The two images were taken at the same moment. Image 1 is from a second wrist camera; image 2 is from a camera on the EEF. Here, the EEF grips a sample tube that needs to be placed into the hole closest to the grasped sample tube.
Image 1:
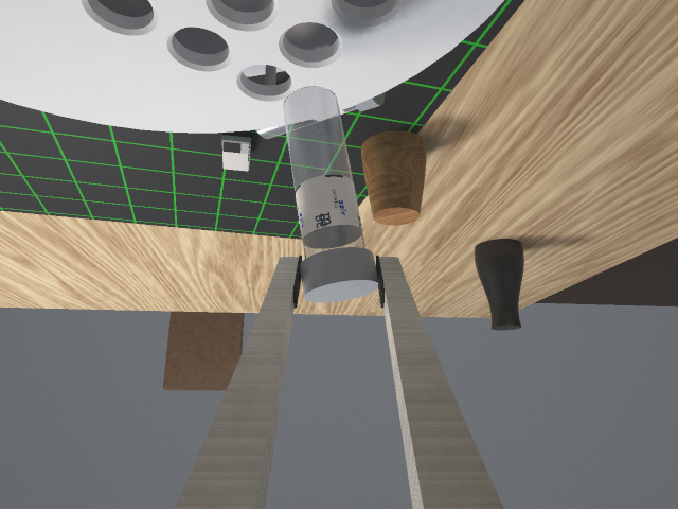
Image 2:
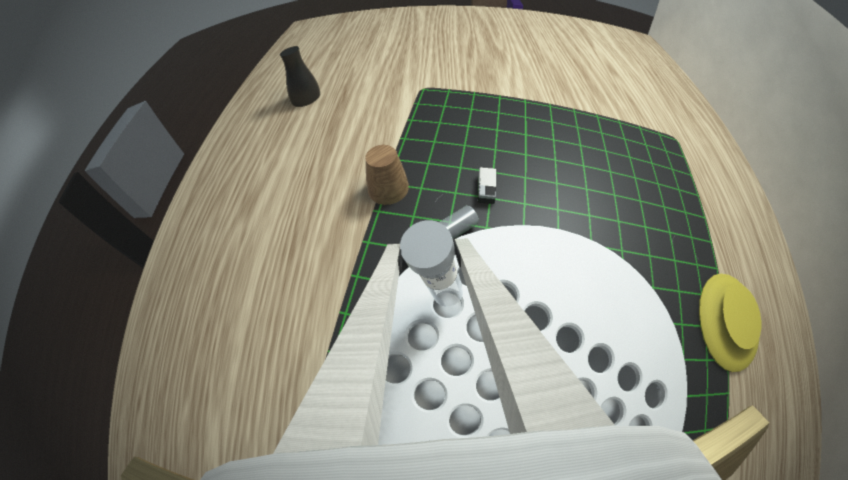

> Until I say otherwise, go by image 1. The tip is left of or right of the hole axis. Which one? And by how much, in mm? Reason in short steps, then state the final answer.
Tip at [309, 102], hole at [311, 46]
Gap along the axis ≈ 23.6 mm
Pushed straight in, it lands at [311, 45]
Its miss has a component of 0.1 px left
Scale that way ≈ 2.81 px/mm
Offset = 0.1 / 2.81 = 0.0 mm
So: 0.0 mm

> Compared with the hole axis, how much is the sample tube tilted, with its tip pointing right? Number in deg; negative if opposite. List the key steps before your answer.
Tip at [309, 102]
50 mm back along its center line: [332, 237]
If it were straight, that would be at [307, 240]
The difference has a component of 25.4 px right
At about 3.22 px/mm, that's 25.4 / 3.22 = 7.9 mm
Its tail end leans asin(7.9 / 50) = 9° that way, so its tip points left
So: -9

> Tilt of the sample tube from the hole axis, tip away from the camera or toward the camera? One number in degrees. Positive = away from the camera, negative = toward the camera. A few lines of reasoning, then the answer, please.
If it were straight, the sample tube would be seen about 55° from end-on
It's seen about 54° from end-on
Its tail end leans 55 - 54 = 1° toward the camera, so its tip points away from the camera
So: +1
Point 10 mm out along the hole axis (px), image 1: [310, 70]
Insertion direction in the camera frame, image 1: [0.00, -0.95, 0.31]
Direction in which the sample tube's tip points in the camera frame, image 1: [-0.16, -0.93, 0.32]
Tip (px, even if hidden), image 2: [448, 292]
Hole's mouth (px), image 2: [447, 303]
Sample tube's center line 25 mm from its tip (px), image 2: [441, 278]
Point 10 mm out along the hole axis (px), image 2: [447, 298]
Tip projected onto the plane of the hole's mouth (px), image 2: [447, 303]

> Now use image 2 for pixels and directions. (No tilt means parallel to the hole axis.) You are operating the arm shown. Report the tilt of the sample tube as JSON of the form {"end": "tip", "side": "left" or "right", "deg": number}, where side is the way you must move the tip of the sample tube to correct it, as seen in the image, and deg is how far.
{"end": "tip", "side": "left", "deg": 9}
